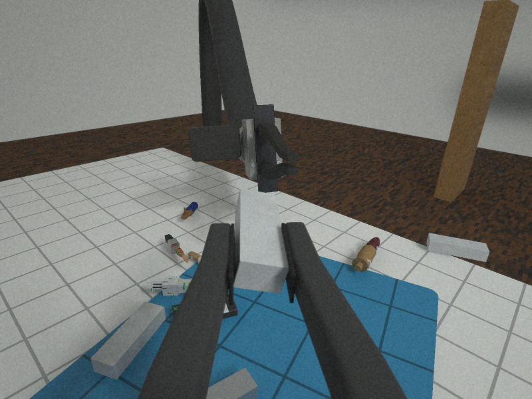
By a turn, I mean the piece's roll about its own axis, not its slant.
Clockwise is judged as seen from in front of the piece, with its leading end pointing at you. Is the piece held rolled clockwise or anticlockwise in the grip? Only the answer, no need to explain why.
Anticlockwise
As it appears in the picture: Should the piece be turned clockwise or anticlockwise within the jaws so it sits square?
Anticlockwise
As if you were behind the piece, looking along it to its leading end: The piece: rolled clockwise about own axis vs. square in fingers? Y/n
Yes
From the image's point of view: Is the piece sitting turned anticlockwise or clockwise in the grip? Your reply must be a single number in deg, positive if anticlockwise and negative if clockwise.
-12.6
